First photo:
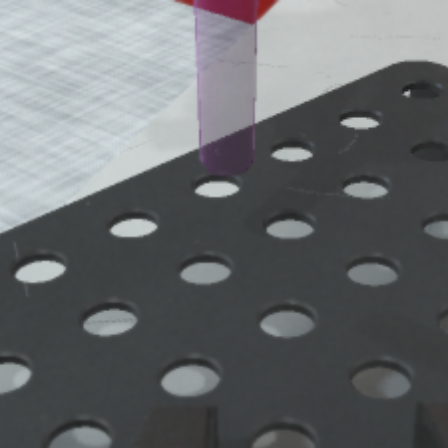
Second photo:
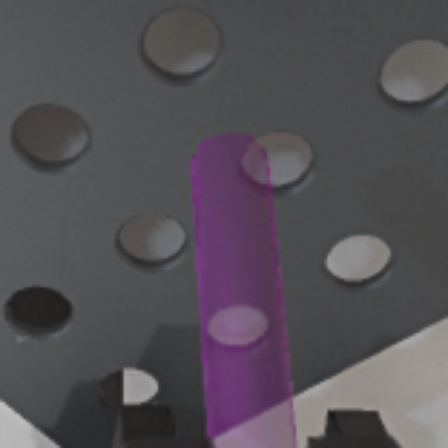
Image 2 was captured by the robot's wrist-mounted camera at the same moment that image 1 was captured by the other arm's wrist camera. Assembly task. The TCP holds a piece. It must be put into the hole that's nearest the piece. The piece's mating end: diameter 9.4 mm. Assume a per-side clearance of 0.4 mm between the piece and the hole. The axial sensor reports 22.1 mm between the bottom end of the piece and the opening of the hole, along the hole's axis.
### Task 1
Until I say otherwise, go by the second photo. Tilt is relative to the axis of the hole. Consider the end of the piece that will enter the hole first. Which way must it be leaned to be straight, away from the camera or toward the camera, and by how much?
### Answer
Away from the camera, 11°
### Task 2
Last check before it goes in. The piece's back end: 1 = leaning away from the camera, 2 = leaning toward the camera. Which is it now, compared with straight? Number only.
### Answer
1
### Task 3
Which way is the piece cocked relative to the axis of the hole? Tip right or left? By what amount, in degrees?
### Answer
0 degrees
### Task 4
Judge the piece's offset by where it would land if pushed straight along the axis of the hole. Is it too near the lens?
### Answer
No
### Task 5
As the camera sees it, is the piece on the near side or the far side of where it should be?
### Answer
the far side
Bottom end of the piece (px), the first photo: (227, 160)
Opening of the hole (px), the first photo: (205, 267)
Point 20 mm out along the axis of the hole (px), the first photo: (198, 169)
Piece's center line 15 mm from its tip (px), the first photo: (226, 83)
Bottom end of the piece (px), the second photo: (229, 158)
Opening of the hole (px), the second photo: (182, 47)
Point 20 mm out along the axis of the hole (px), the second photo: (186, 138)
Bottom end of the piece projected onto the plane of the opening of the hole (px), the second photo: (221, 57)
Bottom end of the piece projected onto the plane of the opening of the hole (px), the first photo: (232, 269)
